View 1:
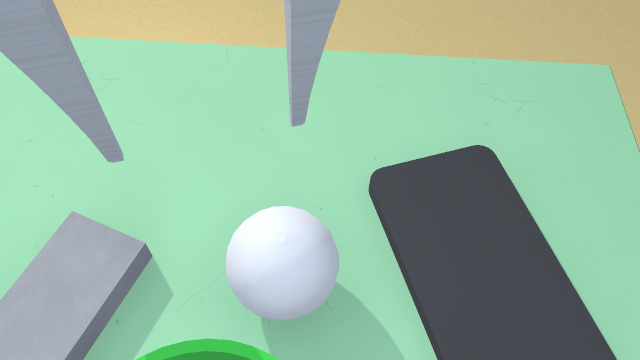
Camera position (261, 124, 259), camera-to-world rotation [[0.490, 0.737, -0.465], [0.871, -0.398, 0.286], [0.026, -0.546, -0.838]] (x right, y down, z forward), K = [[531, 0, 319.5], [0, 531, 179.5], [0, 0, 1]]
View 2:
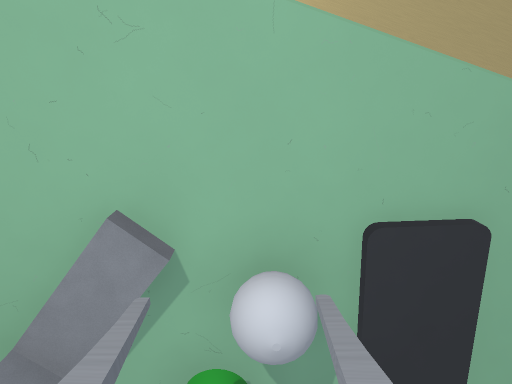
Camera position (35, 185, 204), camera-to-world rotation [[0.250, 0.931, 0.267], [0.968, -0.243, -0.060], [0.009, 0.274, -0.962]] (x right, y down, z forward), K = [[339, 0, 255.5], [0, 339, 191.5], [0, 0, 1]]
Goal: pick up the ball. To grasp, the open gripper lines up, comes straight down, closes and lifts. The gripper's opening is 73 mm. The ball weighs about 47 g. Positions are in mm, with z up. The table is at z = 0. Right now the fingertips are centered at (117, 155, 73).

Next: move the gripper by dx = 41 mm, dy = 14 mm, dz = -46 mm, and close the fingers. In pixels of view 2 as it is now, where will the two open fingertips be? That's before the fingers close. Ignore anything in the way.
(217, 308) and (337, 306)

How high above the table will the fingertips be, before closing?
27 mm

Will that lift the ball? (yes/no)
yes

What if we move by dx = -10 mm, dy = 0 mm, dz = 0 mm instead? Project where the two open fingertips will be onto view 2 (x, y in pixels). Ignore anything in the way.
(142, 280) and (310, 278)

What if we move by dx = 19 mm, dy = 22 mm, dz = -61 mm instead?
(221, 261) and (338, 259)

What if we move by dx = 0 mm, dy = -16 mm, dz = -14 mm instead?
(126, 291) and (278, 289)

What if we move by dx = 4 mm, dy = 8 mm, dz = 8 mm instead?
(165, 315) and (339, 312)
